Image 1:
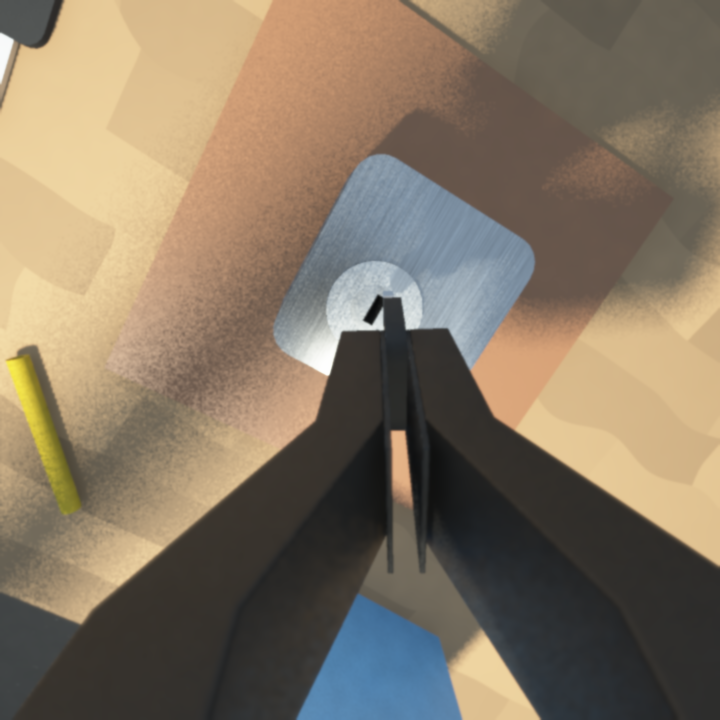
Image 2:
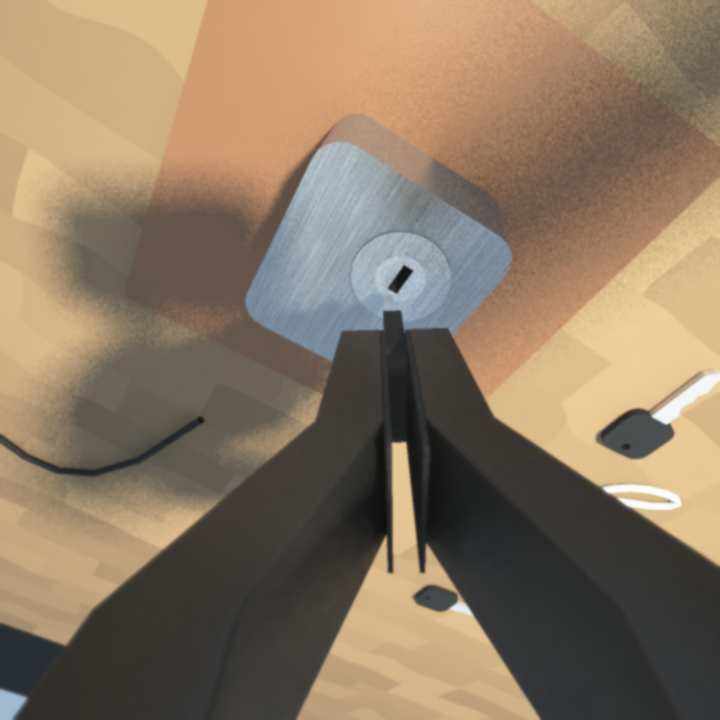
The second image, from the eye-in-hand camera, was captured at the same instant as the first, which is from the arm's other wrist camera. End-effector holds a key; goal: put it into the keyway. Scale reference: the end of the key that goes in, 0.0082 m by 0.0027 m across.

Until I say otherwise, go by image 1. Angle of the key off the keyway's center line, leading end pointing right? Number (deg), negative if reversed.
6

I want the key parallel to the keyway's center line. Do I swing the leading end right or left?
Left

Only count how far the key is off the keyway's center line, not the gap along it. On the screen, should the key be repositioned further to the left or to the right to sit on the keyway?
It should be repositioned further to the left.

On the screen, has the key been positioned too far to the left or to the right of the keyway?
It has been positioned too far to the right.

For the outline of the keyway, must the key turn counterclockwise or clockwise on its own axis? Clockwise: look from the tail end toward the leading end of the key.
Clockwise

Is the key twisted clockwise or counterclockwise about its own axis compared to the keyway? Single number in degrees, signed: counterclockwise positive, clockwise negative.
32

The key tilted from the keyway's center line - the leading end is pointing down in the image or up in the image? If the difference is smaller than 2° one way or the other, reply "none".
Up

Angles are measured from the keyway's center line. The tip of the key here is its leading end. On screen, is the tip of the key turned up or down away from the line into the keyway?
up

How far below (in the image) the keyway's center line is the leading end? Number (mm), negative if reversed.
-5

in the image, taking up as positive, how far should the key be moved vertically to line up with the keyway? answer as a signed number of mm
-5 mm

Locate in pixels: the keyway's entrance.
[374, 310]

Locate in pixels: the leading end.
[387, 295]

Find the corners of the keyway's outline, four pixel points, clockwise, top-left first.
[377, 293], [387, 299], [372, 326], [362, 320]

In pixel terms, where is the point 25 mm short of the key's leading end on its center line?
[391, 332]

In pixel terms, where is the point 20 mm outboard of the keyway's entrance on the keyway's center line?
[383, 325]

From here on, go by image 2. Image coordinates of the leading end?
[387, 305]

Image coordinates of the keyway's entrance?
[400, 279]

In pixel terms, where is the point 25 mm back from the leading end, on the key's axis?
[391, 343]

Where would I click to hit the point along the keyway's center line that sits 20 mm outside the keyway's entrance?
[395, 318]

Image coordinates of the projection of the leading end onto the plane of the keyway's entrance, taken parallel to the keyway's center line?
[389, 295]

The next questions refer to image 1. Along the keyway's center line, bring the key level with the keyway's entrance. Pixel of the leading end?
[385, 292]

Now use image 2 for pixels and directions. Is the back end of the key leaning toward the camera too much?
Yes
